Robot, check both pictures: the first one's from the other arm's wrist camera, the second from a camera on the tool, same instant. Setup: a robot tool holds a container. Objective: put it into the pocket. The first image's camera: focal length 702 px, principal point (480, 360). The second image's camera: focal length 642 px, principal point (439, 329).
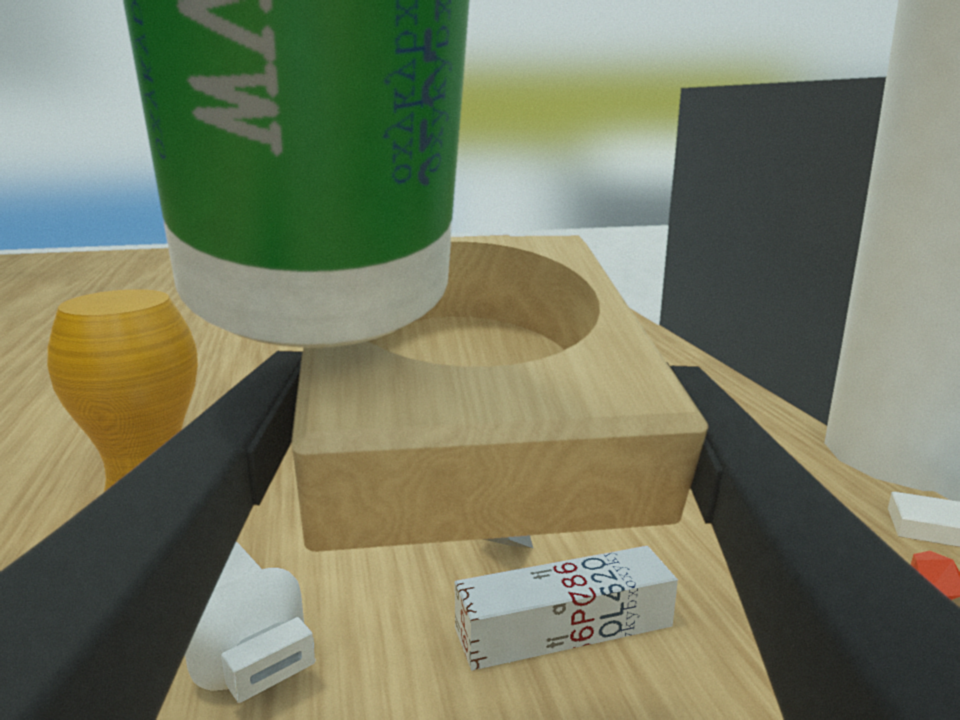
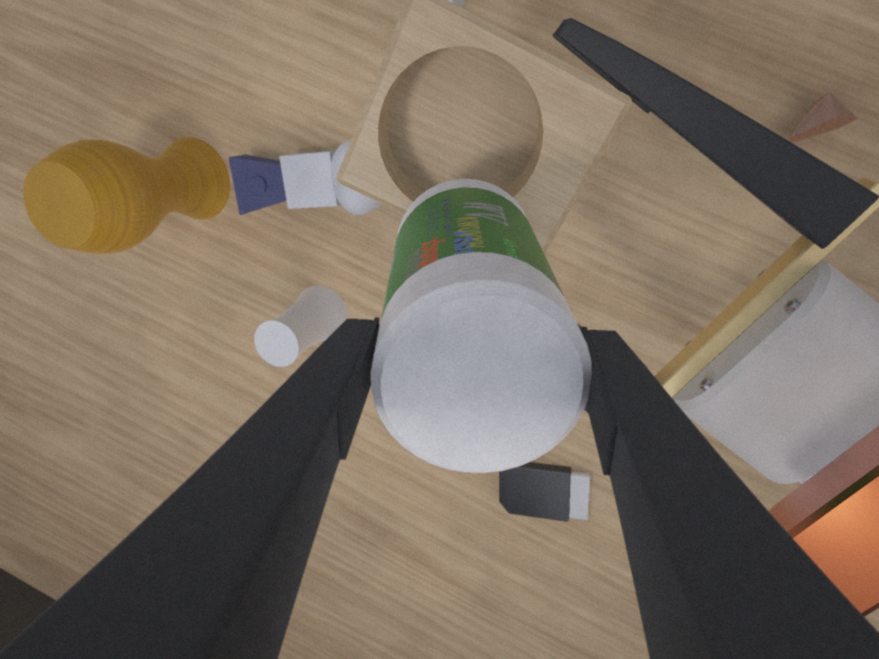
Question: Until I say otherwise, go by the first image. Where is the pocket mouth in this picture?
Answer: (468, 294)

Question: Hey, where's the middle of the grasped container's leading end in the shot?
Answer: (317, 279)

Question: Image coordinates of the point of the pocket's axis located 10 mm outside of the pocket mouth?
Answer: (471, 244)

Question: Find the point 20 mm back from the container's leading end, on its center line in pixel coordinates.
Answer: (311, 154)

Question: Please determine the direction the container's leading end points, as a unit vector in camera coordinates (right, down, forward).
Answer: [-0.09, 0.81, 0.58]

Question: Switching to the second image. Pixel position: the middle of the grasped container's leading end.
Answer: (464, 245)

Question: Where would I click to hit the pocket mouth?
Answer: (459, 136)

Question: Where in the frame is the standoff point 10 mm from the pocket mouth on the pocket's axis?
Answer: (458, 142)

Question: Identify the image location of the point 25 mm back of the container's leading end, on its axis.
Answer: (467, 273)

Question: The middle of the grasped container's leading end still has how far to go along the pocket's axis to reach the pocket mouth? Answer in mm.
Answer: 11 mm

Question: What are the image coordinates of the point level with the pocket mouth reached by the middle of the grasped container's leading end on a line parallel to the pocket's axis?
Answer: (465, 234)

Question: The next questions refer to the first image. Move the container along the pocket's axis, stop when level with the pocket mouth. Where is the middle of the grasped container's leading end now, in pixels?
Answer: (322, 339)

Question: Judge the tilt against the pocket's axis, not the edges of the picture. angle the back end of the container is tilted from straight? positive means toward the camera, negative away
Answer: +3°

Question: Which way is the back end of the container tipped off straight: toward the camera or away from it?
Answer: The back end is tipped toward the camera.

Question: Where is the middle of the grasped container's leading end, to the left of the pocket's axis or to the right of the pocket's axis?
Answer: left

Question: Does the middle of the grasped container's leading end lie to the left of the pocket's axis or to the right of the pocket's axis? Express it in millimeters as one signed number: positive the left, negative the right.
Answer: 26

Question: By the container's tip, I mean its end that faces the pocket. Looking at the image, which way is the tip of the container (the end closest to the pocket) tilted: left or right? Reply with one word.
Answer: left

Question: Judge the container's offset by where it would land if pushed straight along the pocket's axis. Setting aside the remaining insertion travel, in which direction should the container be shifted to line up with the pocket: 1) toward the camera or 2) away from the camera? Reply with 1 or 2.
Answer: 2

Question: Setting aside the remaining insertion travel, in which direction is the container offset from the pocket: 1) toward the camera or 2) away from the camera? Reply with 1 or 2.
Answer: 1
